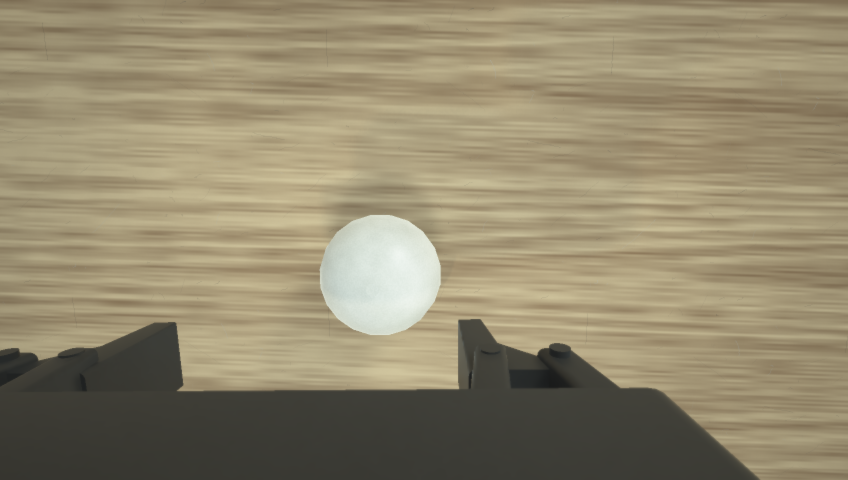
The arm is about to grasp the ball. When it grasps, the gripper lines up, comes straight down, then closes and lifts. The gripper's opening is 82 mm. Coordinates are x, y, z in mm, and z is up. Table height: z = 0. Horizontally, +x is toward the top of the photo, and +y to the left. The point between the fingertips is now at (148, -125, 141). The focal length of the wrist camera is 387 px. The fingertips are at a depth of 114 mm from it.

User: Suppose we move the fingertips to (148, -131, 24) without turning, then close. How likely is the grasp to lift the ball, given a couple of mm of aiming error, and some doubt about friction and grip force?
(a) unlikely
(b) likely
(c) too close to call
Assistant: b

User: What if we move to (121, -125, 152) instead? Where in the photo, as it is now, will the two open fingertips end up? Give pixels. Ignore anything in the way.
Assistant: (163, 465) and (459, 464)

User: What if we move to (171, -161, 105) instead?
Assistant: (329, 256) and (547, 253)

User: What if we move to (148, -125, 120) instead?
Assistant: (217, 328) and (453, 326)

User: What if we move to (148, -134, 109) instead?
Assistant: (258, 317) and (476, 315)

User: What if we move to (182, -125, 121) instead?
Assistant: (208, 234) and (455, 230)

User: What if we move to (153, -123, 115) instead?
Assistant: (219, 311) and (448, 308)

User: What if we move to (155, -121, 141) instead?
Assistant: (164, 333) and (445, 330)

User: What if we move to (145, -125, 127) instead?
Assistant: (207, 347) and (454, 345)
